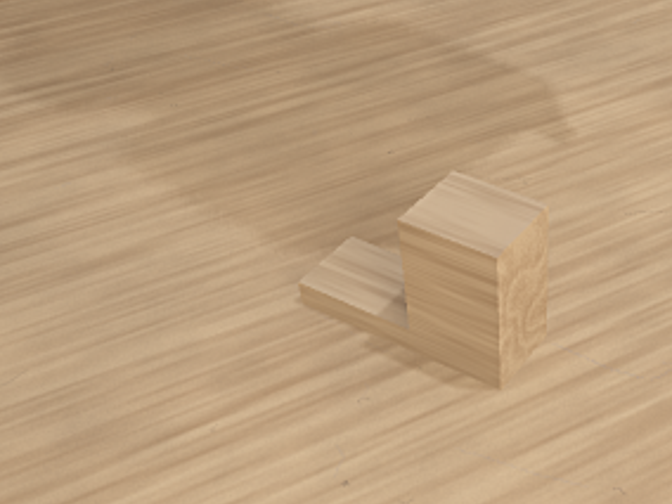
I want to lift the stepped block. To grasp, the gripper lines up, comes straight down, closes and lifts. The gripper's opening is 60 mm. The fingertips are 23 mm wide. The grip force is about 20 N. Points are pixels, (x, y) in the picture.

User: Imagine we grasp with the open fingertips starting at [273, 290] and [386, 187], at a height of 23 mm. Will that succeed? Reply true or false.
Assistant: false
